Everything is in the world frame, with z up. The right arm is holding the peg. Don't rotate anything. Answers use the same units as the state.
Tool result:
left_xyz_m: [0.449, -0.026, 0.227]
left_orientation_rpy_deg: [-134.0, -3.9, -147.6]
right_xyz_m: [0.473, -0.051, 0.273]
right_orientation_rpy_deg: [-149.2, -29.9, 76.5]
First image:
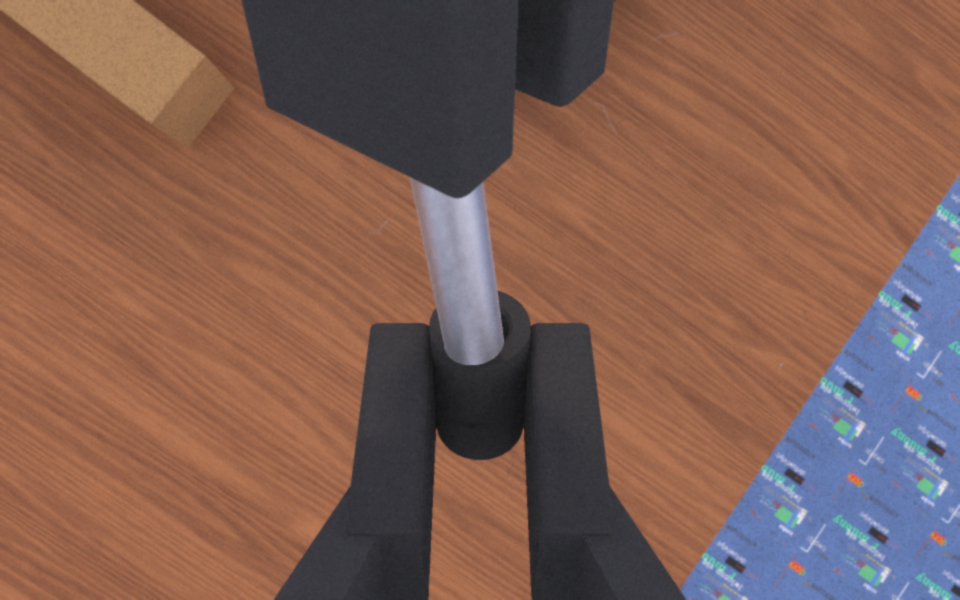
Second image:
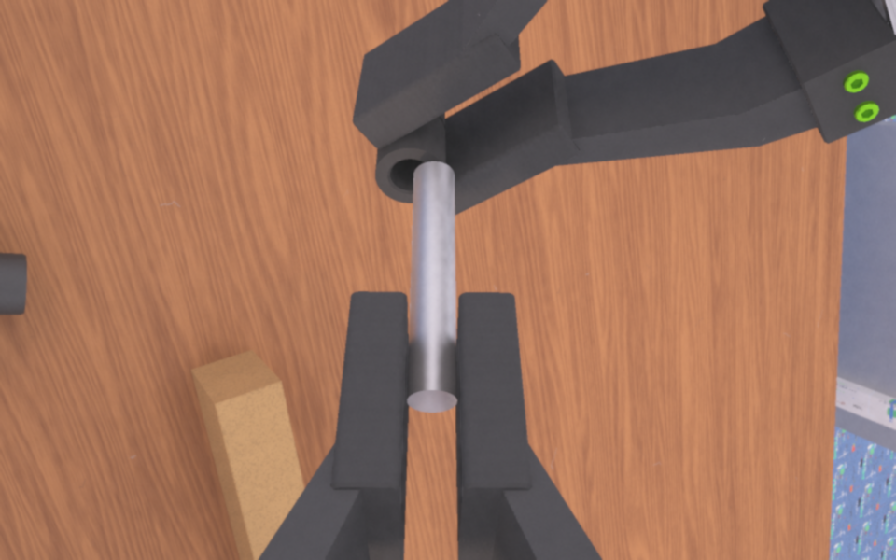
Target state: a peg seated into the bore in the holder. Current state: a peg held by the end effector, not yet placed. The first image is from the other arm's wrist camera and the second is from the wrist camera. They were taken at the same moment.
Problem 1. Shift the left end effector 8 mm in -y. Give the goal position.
[0.449, -0.034, 0.227]

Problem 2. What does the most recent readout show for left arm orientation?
[-134.0, -3.9, -147.6]
